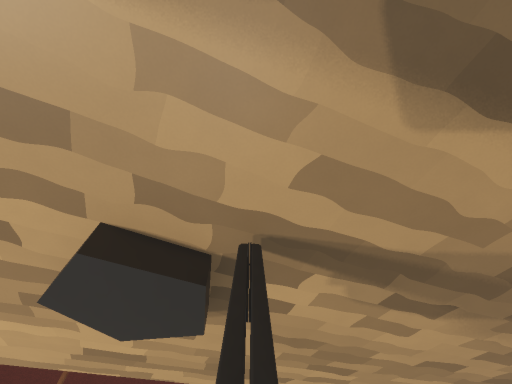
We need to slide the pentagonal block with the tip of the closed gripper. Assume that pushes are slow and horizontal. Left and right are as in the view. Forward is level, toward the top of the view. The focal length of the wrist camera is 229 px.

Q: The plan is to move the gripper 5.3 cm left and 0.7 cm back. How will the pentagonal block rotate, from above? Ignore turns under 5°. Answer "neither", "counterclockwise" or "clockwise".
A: counterclockwise

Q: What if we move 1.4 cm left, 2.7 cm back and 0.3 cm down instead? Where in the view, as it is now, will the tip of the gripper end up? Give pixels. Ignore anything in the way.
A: [224, 277]
